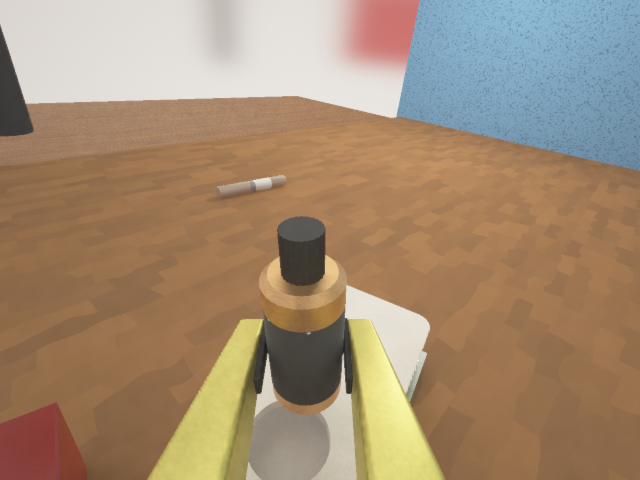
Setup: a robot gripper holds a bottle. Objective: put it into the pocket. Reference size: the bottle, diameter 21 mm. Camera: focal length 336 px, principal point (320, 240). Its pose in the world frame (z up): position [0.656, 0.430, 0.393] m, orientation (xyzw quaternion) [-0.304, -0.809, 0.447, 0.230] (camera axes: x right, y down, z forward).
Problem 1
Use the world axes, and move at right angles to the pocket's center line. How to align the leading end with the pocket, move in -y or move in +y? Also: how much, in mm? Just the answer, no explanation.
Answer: +y, 2.1 mm
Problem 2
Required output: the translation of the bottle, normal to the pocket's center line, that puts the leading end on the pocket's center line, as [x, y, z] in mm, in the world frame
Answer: [9.1, 2.1, -0.8]
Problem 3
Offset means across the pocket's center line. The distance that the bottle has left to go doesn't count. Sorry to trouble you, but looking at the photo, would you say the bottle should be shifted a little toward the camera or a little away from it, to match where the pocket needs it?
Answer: toward
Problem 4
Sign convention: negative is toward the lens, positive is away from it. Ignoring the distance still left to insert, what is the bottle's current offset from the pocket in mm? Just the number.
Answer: 7.8
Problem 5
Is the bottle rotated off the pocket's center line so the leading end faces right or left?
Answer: right
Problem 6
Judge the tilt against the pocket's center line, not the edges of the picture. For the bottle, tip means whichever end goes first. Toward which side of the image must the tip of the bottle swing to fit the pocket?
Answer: Left
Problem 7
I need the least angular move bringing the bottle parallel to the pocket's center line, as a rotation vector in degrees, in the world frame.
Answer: [-3, -2, 0]
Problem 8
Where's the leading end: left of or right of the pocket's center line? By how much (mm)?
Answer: right, 5.2 mm
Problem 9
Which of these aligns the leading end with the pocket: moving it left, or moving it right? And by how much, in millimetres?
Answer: left, 5.2 mm
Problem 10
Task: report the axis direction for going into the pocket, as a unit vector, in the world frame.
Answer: [-0.08, -0.03, -1.00]
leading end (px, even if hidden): (307, 385)
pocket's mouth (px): (288, 438)
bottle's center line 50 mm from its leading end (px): (302, 256)
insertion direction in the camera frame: [-0.06, 0.83, 0.56]
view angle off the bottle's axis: 33°
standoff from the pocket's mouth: 17.3 mm
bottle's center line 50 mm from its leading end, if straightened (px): (314, 258)
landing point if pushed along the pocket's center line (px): (305, 414)
